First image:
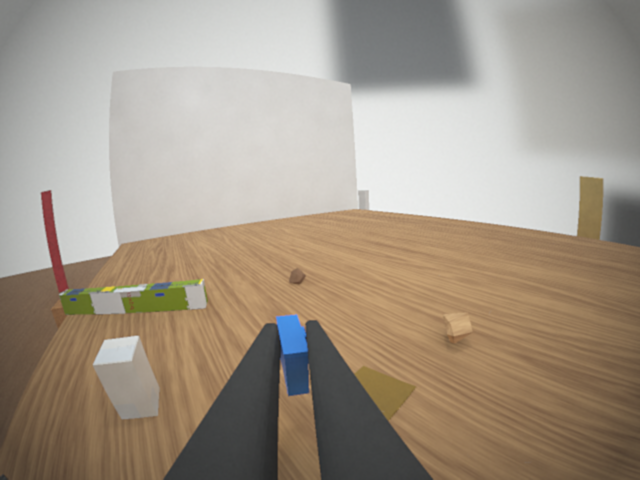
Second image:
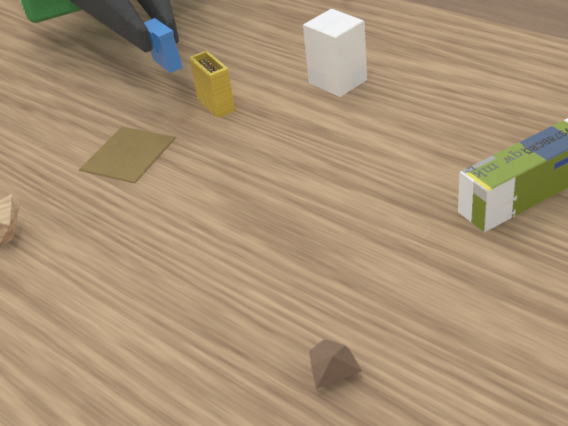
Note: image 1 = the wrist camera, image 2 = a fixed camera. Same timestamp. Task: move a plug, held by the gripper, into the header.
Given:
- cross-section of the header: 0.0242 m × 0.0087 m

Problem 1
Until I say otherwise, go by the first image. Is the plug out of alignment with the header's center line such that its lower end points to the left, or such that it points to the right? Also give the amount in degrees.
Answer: Left, 2 deg
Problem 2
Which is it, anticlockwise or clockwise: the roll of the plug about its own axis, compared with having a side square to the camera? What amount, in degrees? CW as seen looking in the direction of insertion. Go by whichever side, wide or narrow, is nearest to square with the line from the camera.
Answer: Anticlockwise, 7 deg
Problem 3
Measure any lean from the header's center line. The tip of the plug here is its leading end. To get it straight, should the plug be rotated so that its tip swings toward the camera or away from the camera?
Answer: Toward the camera
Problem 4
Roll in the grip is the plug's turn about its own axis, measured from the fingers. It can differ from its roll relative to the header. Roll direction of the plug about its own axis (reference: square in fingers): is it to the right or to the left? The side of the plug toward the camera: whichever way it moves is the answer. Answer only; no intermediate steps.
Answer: Right
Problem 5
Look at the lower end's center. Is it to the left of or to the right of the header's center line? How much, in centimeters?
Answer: Right, 2.51 cm
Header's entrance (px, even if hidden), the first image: [240, 397]
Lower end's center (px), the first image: [293, 375]
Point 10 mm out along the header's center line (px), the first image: [235, 381]
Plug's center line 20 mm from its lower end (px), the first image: [291, 339]
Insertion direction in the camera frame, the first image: [0.06, 0.98, 0.21]
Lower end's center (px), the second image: [167, 64]
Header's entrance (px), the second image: [208, 62]
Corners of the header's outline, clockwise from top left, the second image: [192, 57], [205, 52], [223, 67], [210, 73]
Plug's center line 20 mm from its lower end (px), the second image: [158, 33]
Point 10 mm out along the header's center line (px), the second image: [205, 47]
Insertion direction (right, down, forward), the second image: [0.12, 0.75, 0.65]
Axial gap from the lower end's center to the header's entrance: 0.91 cm
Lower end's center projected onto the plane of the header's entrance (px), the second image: [170, 77]
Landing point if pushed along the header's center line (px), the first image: [296, 390]
